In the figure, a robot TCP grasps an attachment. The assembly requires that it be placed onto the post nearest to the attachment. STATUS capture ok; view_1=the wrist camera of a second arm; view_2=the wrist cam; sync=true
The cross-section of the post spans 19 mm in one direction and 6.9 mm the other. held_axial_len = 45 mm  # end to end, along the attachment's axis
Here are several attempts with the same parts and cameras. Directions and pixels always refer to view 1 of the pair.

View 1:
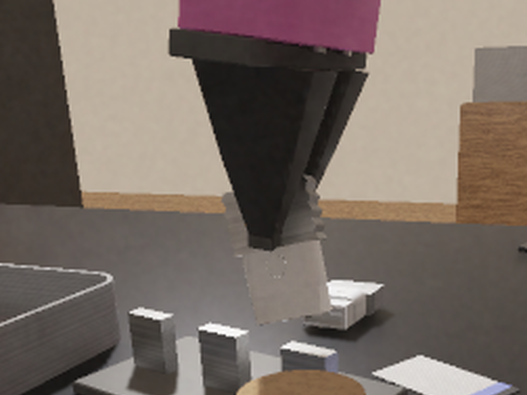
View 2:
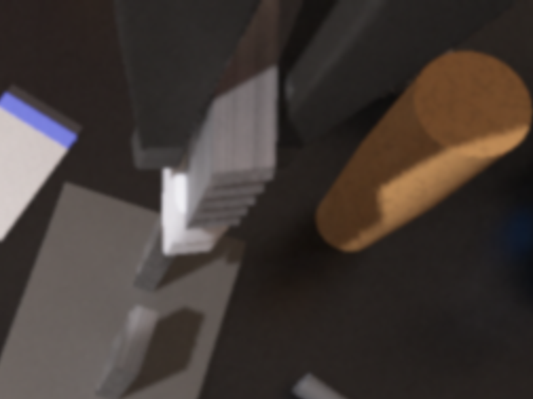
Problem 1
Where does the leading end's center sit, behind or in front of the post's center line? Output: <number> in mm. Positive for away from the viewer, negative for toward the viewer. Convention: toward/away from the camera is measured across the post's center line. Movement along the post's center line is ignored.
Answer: 3
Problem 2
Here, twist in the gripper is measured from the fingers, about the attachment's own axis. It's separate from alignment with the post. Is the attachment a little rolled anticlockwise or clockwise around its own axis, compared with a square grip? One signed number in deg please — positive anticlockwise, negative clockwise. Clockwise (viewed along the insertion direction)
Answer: 1.2

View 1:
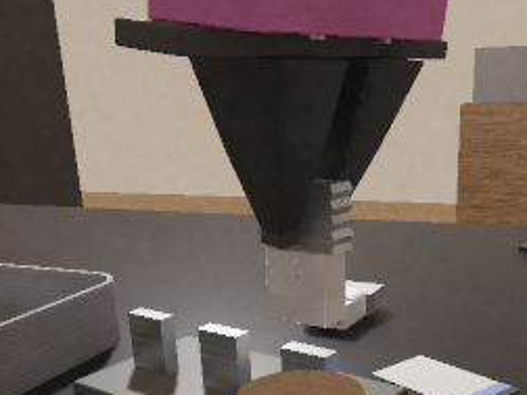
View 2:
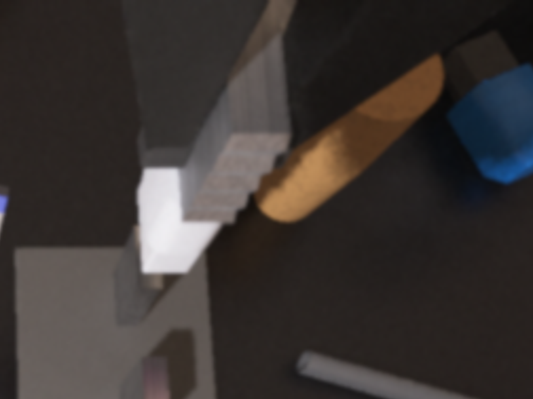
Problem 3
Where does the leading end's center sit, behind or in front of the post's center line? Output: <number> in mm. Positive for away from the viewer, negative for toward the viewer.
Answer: 0
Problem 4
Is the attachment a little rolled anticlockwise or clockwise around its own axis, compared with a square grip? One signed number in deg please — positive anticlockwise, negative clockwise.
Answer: 0.0

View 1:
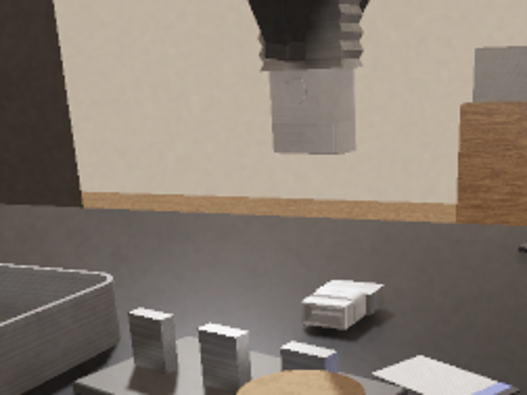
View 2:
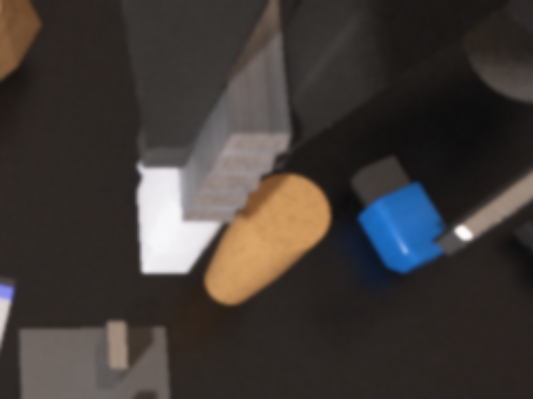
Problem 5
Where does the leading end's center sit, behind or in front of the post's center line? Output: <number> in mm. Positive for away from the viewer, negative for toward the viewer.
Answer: 3
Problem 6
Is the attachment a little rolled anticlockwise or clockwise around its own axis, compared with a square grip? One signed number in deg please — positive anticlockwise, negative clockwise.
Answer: 0.0

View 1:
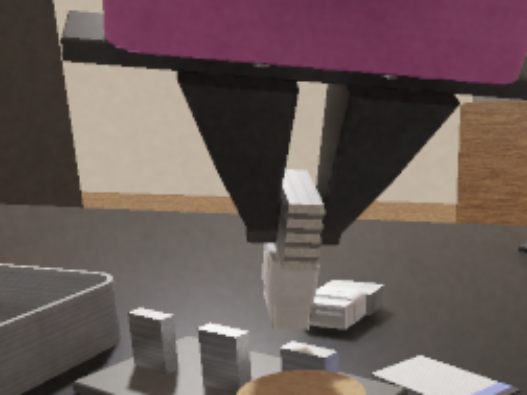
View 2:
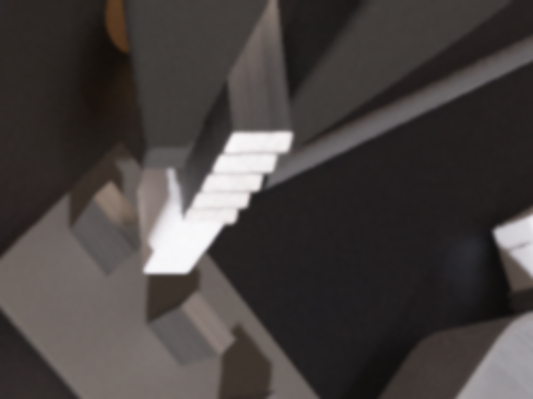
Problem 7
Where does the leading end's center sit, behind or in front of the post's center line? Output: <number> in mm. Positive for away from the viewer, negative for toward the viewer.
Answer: 7
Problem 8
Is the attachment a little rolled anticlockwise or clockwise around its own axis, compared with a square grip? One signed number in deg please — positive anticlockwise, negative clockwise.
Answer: 1.0
